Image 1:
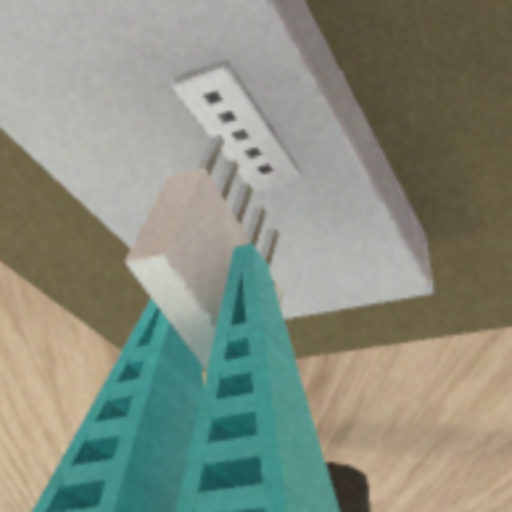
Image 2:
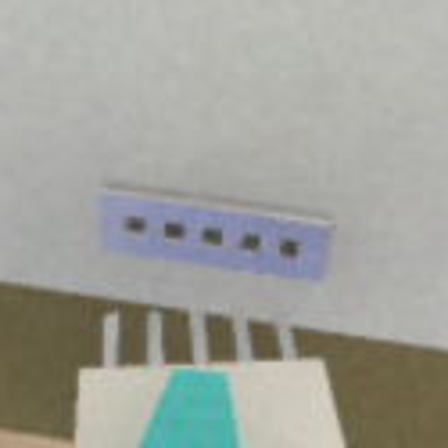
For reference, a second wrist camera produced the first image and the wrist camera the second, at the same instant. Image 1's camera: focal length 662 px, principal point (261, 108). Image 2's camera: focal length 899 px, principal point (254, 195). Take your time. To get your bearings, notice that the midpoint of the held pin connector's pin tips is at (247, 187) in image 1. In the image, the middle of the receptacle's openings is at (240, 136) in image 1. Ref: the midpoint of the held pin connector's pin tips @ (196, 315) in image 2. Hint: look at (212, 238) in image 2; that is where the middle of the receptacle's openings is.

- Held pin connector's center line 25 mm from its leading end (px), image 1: (202, 311)
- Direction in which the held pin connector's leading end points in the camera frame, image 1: [0.22, -0.56, 0.80]
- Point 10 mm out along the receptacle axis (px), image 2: (198, 290)
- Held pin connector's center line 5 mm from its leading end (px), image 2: (198, 343)
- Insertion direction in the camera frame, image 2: [0.12, -0.59, 0.79]
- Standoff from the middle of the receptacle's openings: 12 mm
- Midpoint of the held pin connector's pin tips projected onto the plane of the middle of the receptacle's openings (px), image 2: (212, 251)
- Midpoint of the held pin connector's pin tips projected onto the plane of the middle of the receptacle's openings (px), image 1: (251, 133)
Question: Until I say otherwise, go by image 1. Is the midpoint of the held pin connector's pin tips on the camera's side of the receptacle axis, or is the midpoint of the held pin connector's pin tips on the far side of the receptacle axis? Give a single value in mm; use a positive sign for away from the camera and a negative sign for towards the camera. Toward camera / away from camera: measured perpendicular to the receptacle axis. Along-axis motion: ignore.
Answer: -1
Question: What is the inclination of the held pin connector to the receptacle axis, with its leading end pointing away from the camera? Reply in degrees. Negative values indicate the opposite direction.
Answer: +9.4
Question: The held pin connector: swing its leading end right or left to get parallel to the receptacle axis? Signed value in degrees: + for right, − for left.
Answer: -10.5
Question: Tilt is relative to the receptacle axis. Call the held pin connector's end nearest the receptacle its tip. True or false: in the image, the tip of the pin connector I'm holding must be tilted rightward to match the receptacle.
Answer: False
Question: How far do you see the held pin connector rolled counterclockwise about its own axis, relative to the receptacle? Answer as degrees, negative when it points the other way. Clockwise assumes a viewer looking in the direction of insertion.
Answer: +1.8
